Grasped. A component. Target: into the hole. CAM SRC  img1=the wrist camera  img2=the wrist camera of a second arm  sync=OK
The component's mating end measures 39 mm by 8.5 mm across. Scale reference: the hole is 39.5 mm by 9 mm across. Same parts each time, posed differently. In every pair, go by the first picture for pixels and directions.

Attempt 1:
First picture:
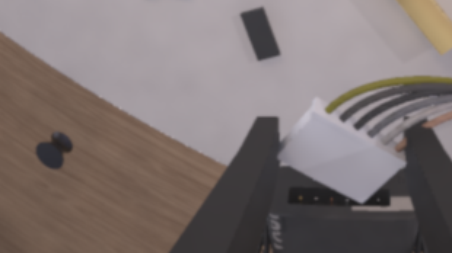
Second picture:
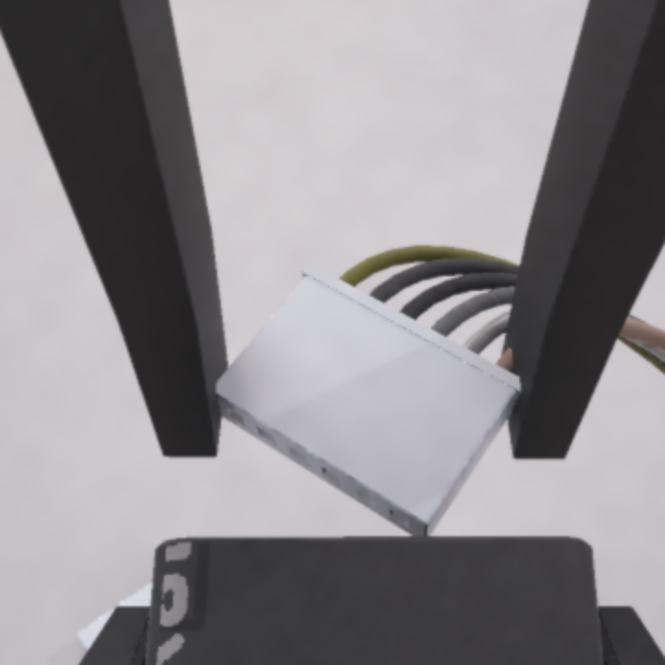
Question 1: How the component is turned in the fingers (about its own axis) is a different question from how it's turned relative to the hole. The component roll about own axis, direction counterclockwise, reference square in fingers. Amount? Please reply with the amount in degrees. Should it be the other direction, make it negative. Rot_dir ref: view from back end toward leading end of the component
-5

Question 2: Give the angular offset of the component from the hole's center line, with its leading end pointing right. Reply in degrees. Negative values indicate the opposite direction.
-34

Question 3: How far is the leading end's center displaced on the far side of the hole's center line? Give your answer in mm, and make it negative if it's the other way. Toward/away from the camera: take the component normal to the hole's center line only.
1.4

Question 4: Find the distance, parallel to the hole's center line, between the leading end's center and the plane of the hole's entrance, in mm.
12.7 mm

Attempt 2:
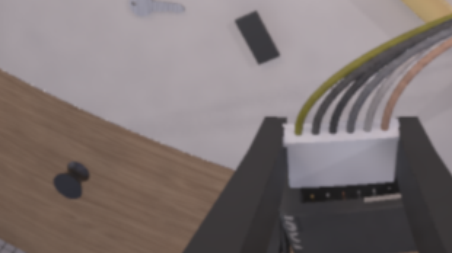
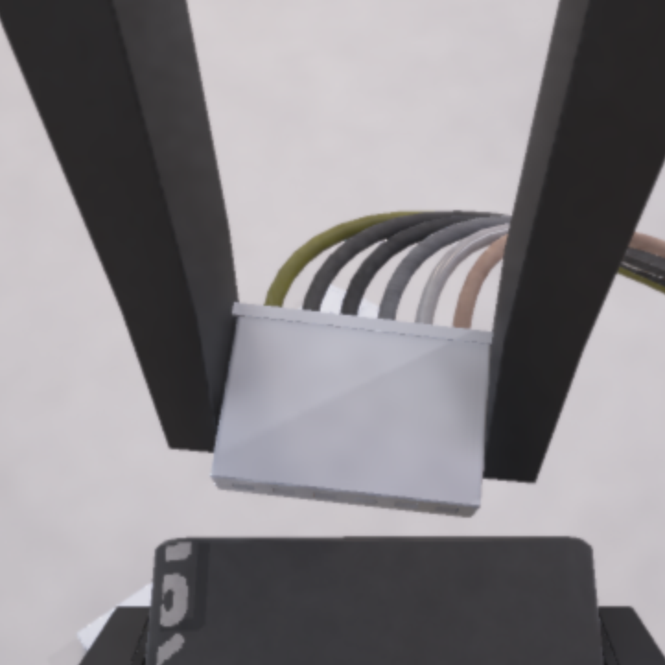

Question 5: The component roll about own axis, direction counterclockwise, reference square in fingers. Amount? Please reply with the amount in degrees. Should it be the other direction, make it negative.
4

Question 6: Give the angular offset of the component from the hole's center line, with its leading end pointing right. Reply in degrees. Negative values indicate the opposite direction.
-6

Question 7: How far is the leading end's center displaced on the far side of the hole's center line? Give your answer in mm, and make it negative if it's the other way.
1.4

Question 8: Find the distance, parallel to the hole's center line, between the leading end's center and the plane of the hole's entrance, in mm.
7.8 mm

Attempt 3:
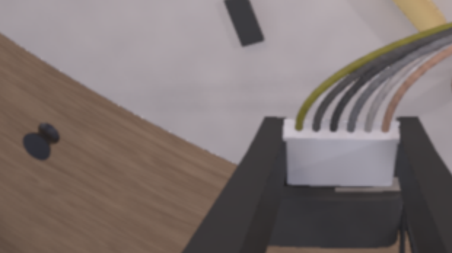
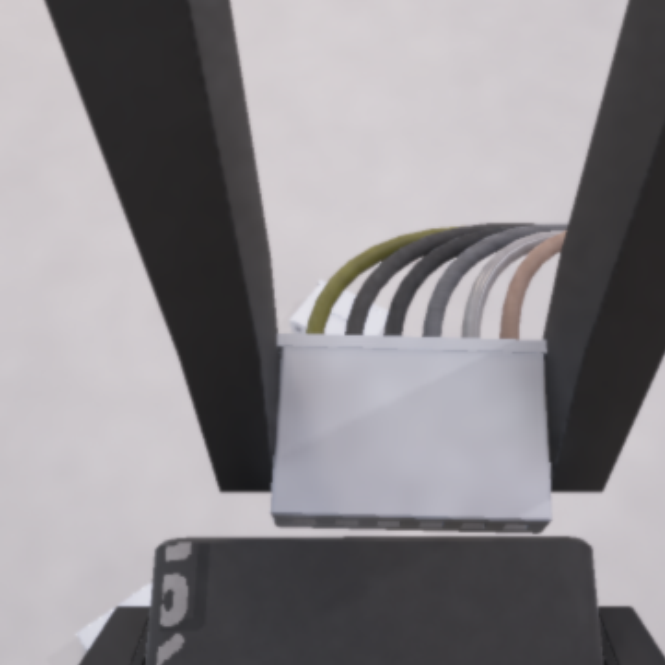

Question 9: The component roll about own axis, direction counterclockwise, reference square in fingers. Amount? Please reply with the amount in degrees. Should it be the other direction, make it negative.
0

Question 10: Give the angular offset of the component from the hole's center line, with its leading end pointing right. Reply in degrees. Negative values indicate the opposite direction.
-2

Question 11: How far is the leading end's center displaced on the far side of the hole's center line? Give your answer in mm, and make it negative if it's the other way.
-2.3

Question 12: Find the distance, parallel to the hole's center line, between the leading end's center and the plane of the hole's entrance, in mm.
3.2 mm

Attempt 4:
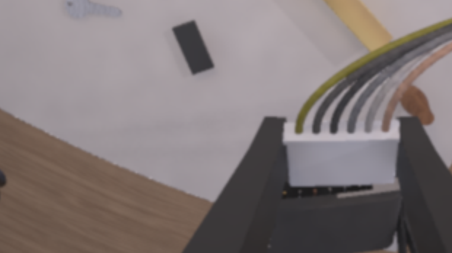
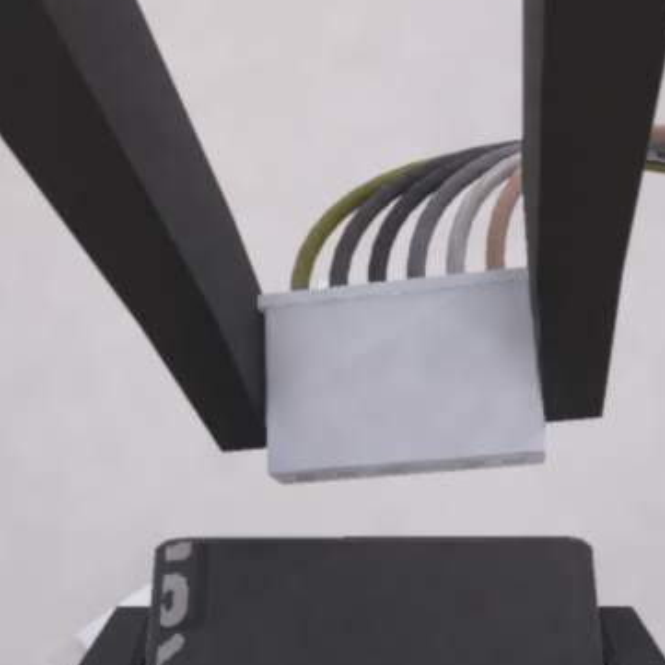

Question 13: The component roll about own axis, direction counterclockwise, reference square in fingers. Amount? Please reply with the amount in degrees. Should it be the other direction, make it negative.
2

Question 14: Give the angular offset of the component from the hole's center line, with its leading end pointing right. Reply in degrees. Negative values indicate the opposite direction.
2

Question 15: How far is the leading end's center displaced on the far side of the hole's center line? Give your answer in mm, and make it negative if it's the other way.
-3.3

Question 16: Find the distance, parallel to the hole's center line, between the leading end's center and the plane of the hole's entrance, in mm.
10.5 mm

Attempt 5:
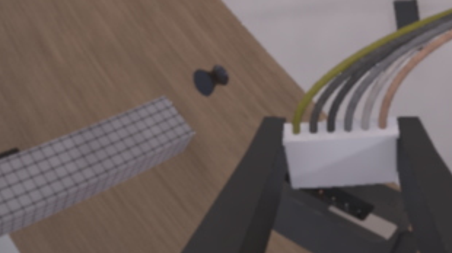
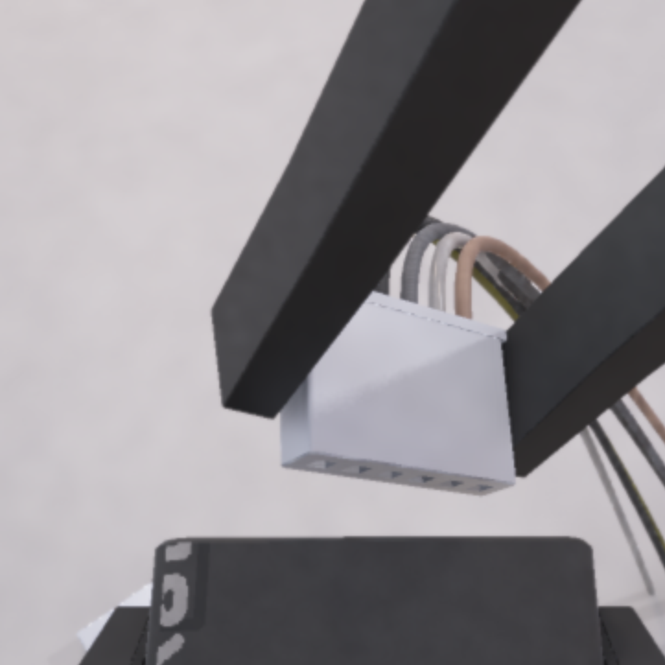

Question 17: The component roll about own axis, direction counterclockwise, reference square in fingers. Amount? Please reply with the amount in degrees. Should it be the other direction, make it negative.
2

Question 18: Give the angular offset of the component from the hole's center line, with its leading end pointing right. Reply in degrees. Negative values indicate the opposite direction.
2

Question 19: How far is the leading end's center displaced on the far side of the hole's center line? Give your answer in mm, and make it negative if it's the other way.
-1.5

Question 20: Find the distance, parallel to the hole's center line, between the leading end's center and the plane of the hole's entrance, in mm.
11.4 mm

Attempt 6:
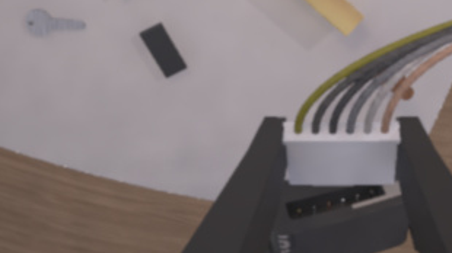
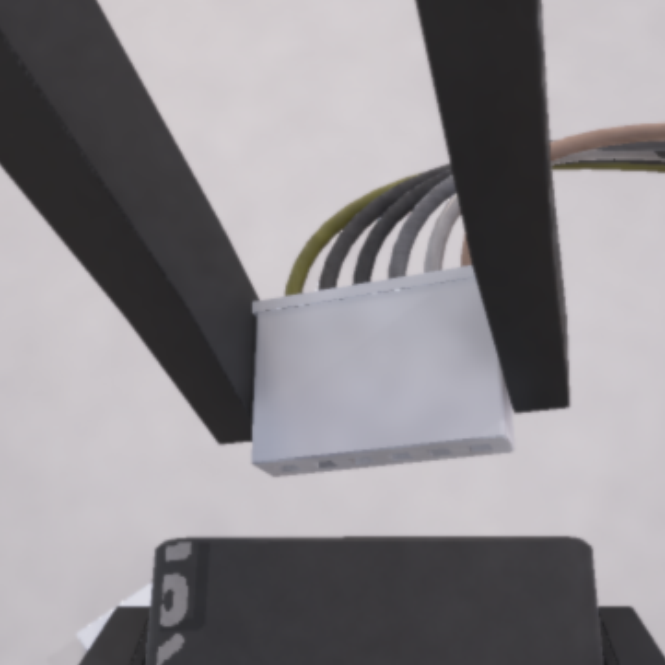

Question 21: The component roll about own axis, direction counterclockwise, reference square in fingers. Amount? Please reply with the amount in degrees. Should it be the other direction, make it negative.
0

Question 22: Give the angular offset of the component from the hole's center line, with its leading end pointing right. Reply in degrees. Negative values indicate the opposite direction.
0

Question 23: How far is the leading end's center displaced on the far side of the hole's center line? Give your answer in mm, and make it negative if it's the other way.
1.5

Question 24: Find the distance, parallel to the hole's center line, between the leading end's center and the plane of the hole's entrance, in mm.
13.7 mm
